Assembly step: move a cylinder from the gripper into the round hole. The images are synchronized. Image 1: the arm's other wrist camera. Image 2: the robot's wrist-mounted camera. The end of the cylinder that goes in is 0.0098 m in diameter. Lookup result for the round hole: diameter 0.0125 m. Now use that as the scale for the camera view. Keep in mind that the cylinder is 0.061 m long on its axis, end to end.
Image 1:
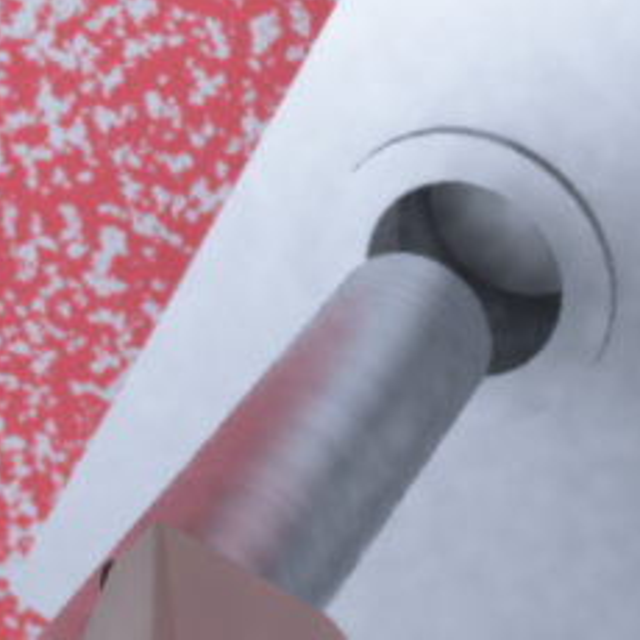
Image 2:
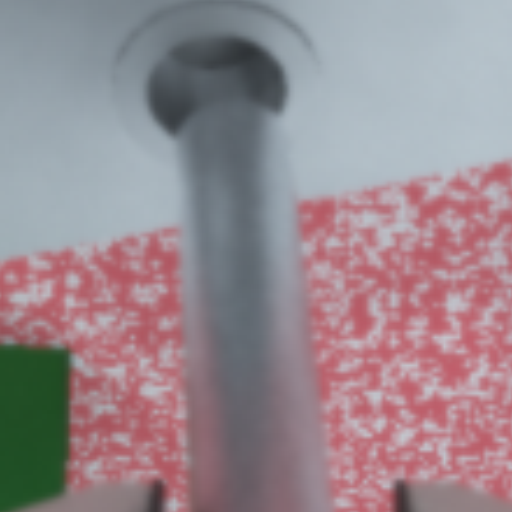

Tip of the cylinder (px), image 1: (410, 333)
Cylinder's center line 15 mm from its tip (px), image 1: (319, 452)
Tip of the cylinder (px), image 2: (233, 147)
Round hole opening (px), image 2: (217, 93)
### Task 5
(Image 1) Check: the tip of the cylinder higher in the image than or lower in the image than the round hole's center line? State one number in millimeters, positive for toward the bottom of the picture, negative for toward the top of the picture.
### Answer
0.5
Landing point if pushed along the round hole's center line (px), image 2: (229, 97)
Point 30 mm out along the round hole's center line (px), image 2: (235, 336)
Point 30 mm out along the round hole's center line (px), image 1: (281, 519)
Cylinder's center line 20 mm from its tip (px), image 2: (246, 311)
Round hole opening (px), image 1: (462, 279)
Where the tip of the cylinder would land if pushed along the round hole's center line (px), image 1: (447, 285)
